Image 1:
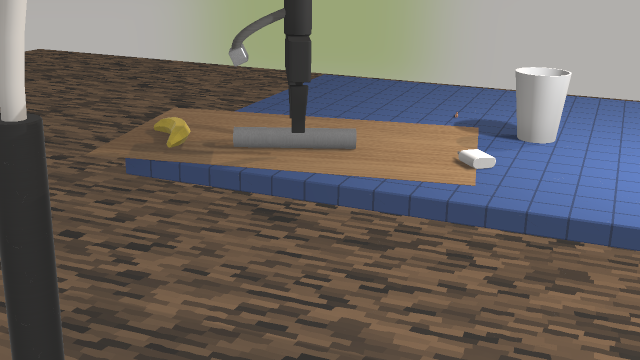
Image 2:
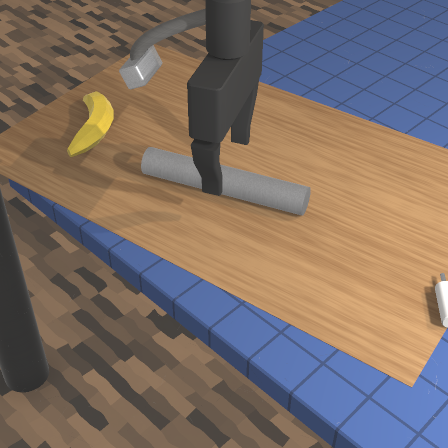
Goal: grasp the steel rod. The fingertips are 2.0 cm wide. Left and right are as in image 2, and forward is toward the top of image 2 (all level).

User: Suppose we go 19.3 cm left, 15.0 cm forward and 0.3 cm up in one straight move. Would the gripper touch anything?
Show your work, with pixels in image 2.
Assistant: Path of the gripper's tip: (226, 165) to (71, 89)
Height above the table: 3.7 cm to 4.0 cm
Nothing is in the way.
Answer: No.
